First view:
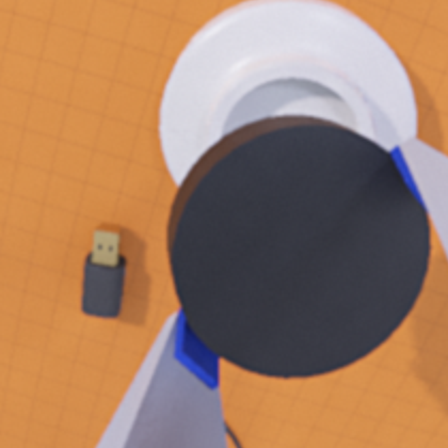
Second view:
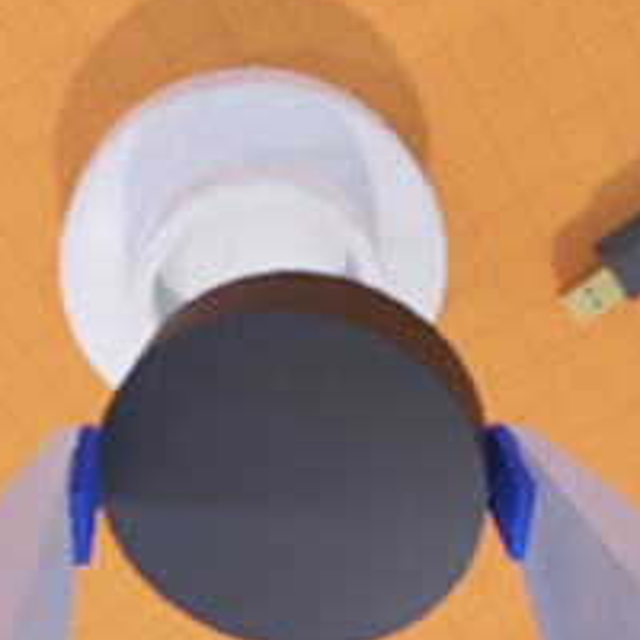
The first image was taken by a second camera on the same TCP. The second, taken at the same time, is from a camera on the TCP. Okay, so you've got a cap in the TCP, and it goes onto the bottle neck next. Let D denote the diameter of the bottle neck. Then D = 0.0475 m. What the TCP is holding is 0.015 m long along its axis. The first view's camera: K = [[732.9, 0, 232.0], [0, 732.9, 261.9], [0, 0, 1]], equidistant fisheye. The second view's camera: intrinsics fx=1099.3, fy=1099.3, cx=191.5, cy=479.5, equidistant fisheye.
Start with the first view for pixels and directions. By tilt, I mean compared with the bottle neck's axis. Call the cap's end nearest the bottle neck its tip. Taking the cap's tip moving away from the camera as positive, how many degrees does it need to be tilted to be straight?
-7°

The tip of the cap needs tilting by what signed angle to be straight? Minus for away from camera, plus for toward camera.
+7°

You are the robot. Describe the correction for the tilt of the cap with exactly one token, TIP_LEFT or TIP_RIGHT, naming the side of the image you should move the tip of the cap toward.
TIP_RIGHT

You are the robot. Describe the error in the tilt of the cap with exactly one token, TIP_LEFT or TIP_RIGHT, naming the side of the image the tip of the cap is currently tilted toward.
TIP_LEFT

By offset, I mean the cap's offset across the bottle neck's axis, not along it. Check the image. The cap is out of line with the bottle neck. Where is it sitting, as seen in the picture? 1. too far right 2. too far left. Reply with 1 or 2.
2

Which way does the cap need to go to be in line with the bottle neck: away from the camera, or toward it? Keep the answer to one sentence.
It needs to go toward the camera.
